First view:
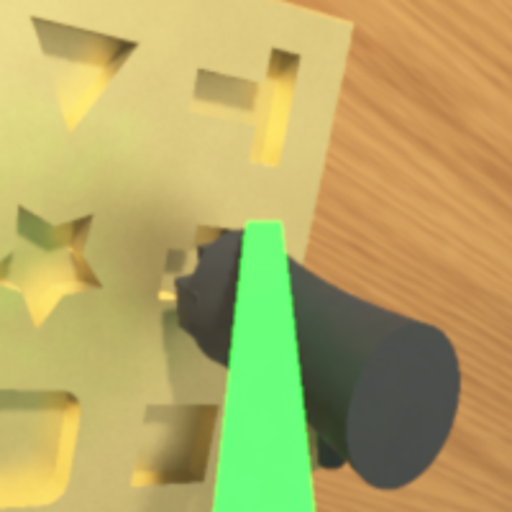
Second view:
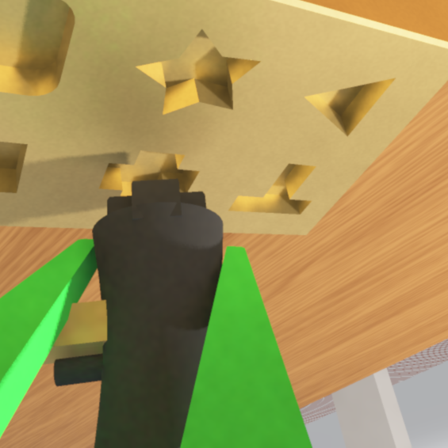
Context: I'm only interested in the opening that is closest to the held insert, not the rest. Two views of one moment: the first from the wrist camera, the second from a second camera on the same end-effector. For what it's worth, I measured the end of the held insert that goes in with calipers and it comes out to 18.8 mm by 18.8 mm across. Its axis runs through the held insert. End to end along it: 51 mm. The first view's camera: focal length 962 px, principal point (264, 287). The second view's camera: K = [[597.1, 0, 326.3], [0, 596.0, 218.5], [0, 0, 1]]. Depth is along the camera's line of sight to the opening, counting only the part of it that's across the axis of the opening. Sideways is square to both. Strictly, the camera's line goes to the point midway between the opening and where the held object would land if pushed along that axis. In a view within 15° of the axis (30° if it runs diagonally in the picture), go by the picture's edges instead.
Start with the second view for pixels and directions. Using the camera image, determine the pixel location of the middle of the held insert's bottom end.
(158, 205)
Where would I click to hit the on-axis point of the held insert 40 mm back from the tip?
(169, 398)
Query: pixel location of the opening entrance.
(150, 179)
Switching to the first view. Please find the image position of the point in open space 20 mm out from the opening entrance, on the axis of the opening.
(269, 305)
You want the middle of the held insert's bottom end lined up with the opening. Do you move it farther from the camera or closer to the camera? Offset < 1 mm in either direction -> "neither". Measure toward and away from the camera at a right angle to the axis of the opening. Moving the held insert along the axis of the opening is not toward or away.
Farther
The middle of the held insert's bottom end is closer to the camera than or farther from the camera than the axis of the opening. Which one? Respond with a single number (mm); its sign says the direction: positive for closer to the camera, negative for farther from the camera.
2.1
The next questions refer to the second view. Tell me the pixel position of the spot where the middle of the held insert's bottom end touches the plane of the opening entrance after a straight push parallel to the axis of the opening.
(153, 173)
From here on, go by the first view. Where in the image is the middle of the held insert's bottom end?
(221, 287)
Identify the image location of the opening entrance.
(208, 277)
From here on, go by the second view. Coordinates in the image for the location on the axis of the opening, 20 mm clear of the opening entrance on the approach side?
(162, 261)
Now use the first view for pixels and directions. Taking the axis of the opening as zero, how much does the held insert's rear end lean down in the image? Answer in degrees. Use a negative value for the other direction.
5
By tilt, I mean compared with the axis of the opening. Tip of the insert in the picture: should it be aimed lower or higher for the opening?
lower
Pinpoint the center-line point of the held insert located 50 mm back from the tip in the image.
(403, 407)
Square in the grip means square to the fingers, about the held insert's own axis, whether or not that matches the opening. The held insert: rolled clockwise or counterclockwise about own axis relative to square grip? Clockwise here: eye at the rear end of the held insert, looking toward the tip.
Clockwise
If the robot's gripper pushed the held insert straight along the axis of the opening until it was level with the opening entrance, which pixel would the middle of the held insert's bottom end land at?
(198, 276)
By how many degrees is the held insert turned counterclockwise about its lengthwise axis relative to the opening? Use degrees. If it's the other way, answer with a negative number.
20
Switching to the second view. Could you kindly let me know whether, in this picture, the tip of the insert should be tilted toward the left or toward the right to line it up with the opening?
The tip should be tilted toward the left.
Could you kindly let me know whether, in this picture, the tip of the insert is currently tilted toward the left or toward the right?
The tip is tilted toward the right.
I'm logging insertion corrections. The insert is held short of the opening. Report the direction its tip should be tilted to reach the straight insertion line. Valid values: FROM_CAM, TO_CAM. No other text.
TO_CAM
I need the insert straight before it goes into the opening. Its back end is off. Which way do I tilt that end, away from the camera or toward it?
Away from the camera.
